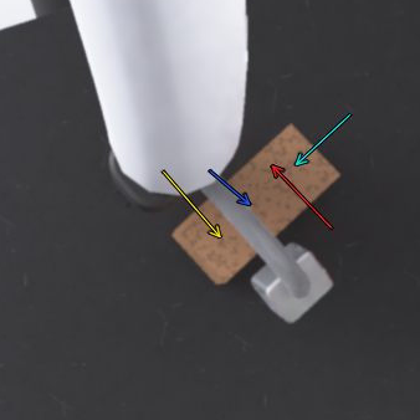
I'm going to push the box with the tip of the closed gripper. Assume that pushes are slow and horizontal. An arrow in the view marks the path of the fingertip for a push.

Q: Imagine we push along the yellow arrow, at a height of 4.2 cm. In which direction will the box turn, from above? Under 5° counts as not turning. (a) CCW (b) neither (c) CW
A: a
